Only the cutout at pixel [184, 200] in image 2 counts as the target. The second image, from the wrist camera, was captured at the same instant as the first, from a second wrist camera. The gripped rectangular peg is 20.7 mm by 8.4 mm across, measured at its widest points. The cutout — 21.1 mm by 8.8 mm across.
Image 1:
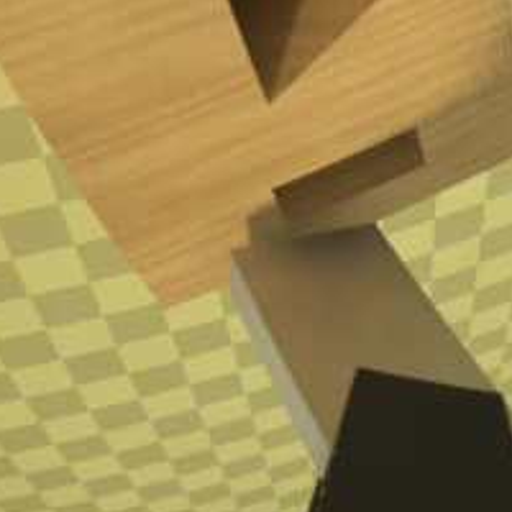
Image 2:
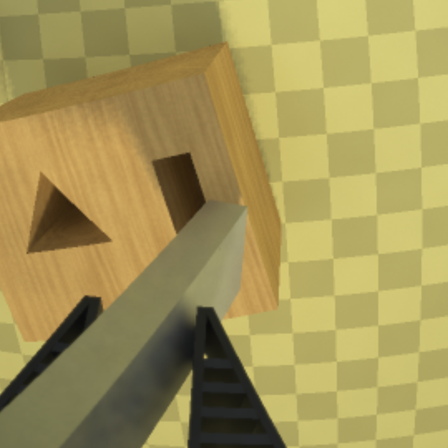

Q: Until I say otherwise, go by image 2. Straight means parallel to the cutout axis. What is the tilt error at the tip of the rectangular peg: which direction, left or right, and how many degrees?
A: Right, 11°

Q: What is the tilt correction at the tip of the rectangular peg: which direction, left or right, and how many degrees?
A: Left, 11°

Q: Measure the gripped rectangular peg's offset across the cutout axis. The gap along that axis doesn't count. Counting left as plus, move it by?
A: 11.3 mm

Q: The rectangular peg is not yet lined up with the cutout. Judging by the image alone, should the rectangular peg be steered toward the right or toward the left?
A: Toward the left

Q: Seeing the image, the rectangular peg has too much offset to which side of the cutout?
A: The right

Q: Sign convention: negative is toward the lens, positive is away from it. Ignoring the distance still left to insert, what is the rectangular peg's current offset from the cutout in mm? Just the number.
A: 5.5

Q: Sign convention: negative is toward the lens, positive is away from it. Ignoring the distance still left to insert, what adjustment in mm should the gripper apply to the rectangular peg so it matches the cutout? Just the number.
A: -5.5

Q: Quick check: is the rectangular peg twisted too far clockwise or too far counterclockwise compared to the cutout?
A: clockwise
